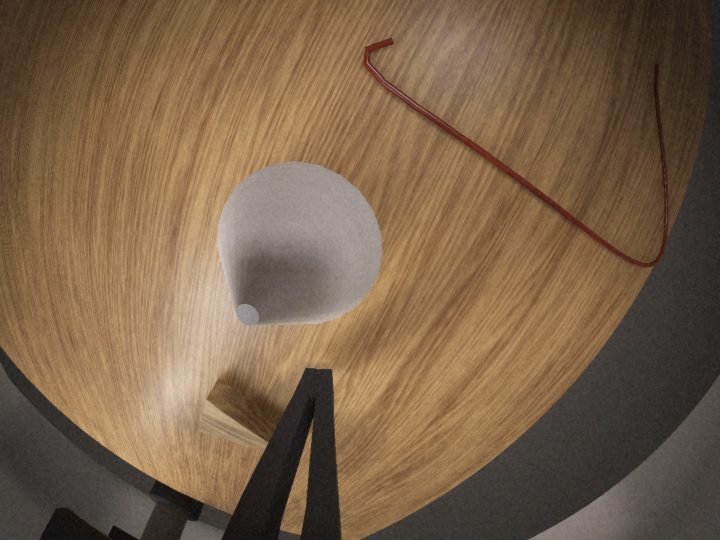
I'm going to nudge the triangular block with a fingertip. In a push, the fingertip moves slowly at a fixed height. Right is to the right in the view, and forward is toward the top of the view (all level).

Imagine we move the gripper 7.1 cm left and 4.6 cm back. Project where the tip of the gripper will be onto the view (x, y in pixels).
[222, 418]

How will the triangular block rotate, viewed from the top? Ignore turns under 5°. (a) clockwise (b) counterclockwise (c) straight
b

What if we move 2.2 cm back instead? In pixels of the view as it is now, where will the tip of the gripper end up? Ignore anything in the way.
[323, 408]
